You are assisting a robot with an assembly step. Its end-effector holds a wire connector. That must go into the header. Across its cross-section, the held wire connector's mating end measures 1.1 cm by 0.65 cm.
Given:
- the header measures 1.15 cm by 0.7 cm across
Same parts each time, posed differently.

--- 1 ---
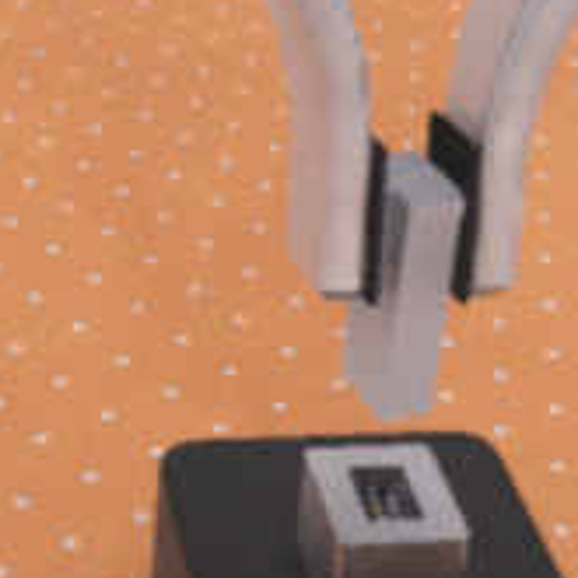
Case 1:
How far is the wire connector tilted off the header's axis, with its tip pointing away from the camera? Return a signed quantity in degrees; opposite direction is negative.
+1

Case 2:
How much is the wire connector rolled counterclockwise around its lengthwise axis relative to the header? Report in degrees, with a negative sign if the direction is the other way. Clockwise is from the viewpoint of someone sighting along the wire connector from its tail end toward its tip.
+13

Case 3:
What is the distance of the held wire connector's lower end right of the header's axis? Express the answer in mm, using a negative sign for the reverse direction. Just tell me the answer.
-2
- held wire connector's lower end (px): (384, 394)

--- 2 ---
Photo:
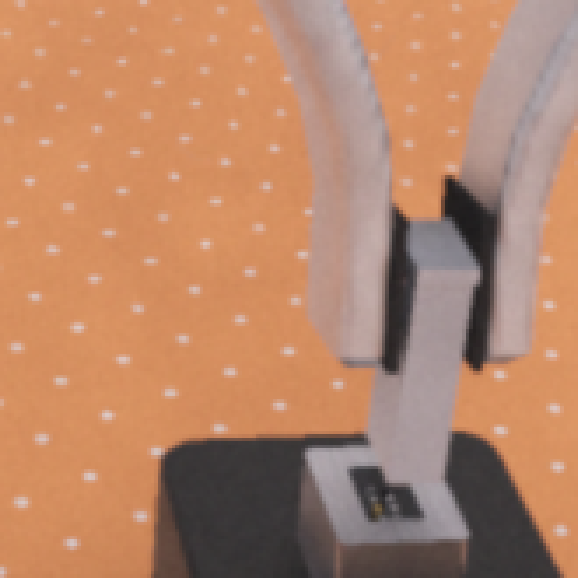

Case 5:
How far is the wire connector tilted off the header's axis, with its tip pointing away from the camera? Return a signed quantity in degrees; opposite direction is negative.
-1

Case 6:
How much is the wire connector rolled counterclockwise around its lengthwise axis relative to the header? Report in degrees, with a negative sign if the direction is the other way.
0

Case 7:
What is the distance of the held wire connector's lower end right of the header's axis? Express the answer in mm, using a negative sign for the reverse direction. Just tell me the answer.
+2
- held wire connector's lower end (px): (403, 459)
